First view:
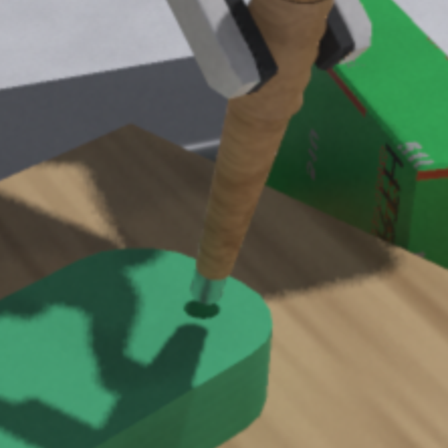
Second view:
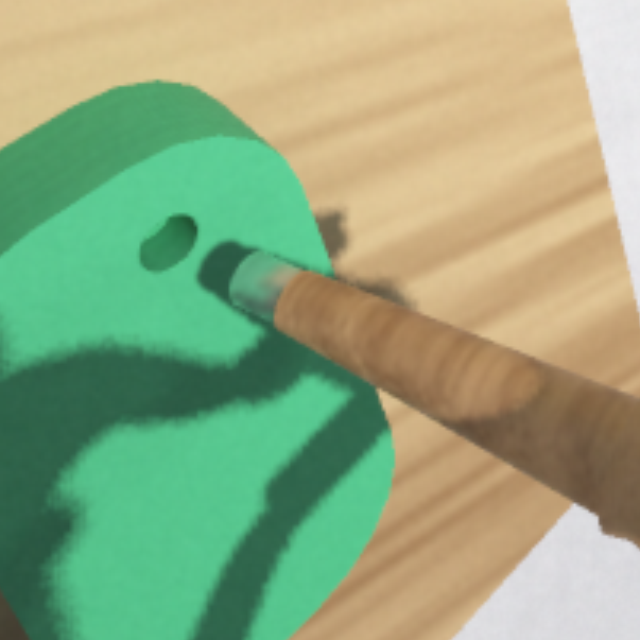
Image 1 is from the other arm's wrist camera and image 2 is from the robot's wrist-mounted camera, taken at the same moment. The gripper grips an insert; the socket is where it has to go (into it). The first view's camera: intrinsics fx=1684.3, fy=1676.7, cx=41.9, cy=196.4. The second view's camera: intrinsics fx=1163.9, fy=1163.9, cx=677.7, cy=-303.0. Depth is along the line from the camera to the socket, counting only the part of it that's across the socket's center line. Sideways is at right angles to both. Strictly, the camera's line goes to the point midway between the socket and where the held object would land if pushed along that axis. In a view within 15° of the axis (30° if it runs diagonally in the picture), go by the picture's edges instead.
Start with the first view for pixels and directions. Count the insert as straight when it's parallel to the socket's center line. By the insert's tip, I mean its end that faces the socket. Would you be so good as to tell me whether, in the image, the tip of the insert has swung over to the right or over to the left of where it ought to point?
It has swung 8° over to the left.

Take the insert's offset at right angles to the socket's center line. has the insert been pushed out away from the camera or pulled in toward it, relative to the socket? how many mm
pulled in toward the camera, 4 mm

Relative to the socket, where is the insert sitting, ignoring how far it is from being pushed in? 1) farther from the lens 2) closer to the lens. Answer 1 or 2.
2

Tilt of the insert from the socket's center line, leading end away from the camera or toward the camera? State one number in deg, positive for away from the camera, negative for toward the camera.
16

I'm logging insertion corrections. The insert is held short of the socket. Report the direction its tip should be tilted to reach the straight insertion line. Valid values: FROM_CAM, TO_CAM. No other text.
TO_CAM

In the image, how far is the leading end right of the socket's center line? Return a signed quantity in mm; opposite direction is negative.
0
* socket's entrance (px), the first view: [201, 308]
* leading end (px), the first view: [205, 292]
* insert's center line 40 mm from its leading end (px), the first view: [279, 38]
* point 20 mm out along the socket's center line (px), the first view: [210, 164]
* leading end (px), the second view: [247, 277]
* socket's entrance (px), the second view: [169, 244]
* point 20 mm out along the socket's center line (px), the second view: [304, 394]
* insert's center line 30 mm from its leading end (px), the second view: [596, 444]
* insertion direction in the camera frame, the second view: [-0.72, -0.16, 0.67]
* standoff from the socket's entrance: 5 mm
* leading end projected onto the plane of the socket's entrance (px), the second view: [217, 245]
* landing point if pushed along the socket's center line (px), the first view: [203, 327]

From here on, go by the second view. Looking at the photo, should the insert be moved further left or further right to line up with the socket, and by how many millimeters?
Further left, 2 mm

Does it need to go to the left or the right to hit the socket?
left
